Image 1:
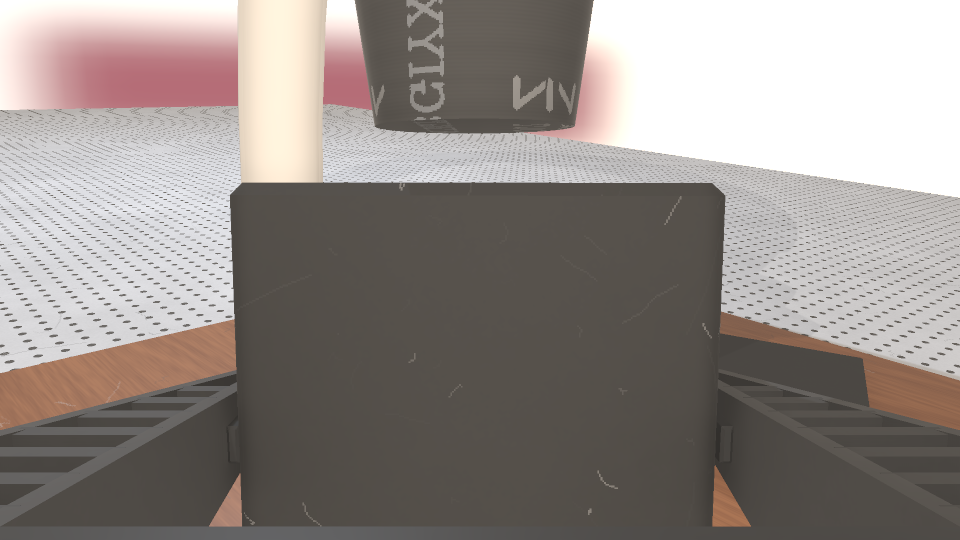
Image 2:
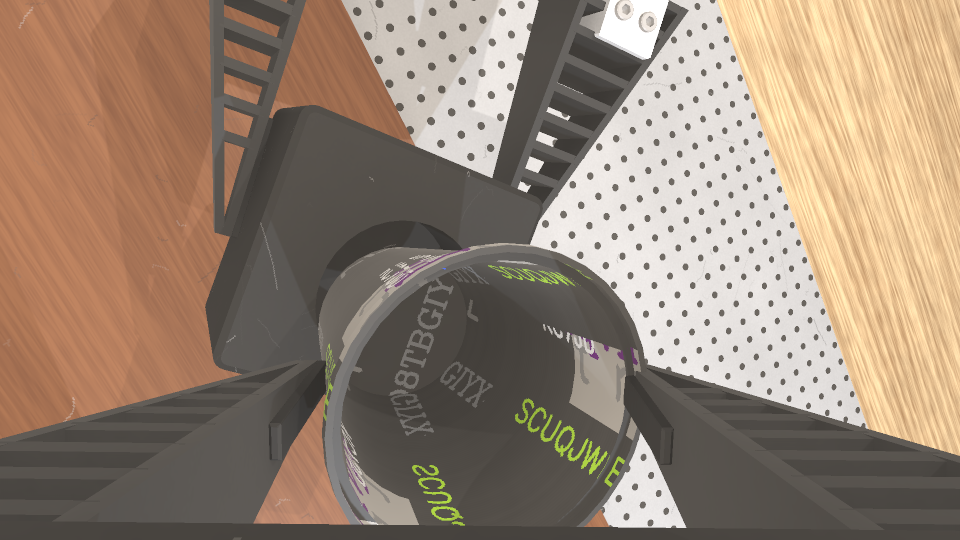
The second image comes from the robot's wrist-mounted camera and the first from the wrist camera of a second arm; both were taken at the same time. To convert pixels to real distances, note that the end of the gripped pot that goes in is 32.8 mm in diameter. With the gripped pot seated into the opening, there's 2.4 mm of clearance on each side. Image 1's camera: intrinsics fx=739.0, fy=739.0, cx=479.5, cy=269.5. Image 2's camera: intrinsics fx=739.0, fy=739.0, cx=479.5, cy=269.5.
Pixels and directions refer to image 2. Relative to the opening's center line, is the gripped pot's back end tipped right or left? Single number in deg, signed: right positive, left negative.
0
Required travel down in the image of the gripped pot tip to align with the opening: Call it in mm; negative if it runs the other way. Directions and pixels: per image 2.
-1.8
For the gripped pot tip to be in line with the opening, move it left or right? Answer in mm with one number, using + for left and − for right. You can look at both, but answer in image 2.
-3.5
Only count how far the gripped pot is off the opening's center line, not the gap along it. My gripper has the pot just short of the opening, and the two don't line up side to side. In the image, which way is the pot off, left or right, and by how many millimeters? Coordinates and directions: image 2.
Left, 3.5 mm
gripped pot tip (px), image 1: [475, 127]
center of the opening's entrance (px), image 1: [458, 182]
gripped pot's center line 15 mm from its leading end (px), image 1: [474, 33]
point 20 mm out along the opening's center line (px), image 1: [458, 56]
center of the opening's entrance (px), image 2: [400, 304]
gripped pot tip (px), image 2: [396, 324]
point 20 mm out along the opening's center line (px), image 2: [428, 327]
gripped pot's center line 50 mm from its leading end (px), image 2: [489, 408]
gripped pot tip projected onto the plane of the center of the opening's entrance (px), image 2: [385, 313]
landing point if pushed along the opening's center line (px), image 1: [475, 182]
